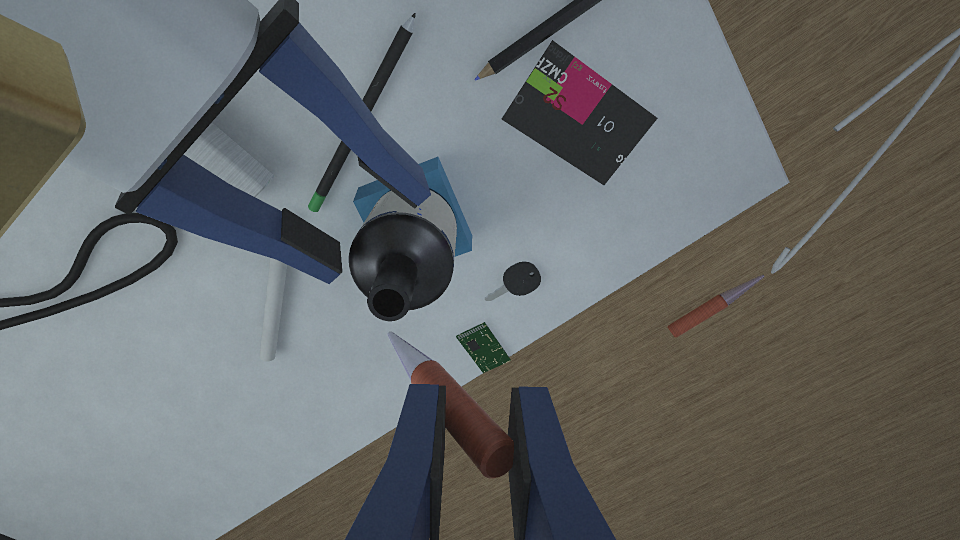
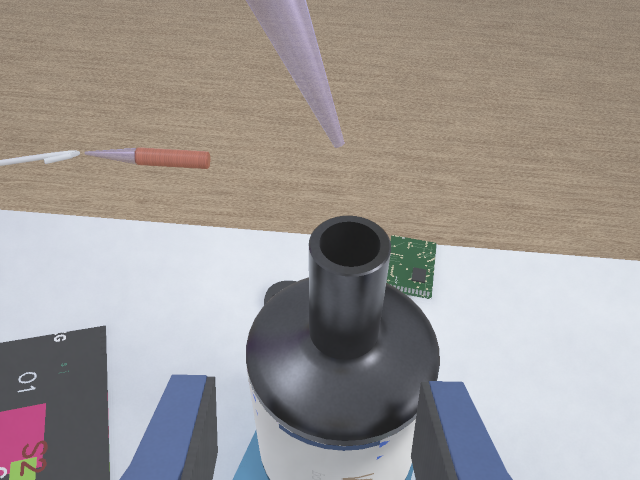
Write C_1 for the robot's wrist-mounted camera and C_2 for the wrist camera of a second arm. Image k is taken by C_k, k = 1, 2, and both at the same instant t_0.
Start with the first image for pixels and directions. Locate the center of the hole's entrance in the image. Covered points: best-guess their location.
[388, 303]
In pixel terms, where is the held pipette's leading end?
[390, 333]
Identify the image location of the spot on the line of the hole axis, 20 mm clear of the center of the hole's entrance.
[380, 325]
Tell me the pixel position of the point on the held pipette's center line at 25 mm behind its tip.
[415, 362]
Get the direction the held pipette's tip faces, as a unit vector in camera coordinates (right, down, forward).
[-0.51, -0.30, 0.81]
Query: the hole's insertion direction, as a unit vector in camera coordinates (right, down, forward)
[-0.02, -0.40, 0.92]
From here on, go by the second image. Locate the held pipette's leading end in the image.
[339, 145]
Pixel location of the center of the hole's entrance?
[349, 243]
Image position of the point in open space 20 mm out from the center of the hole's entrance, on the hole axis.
[354, 177]
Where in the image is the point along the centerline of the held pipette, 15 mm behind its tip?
[309, 75]
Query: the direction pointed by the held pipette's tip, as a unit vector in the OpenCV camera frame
[0.39, 0.81, 0.45]
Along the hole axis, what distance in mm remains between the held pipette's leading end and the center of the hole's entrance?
25.8 mm
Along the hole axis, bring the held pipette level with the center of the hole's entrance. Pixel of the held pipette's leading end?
[335, 232]
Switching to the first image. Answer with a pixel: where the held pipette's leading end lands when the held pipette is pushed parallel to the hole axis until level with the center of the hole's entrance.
[398, 303]
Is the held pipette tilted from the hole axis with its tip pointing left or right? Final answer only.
left
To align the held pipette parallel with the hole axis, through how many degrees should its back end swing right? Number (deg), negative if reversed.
-27
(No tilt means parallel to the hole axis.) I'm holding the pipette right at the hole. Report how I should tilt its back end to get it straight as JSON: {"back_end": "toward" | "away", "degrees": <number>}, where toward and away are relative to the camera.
{"back_end": "away", "degrees": 13}
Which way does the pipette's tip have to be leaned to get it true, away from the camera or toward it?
Toward
